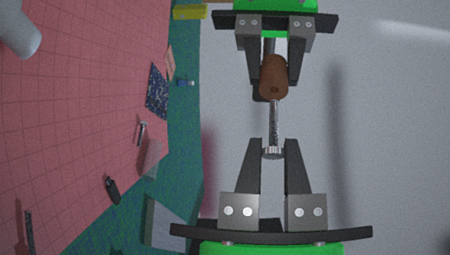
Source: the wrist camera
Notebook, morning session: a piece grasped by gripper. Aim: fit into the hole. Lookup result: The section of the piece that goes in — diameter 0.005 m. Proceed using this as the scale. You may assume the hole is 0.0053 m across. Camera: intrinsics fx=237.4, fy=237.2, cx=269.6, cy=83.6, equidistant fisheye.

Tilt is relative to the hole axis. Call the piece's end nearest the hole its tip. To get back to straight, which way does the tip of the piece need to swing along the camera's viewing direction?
Away from the camera
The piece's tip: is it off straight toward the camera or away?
Toward, by 13.7°.
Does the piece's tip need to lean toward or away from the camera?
It needs to lean away from the camera.
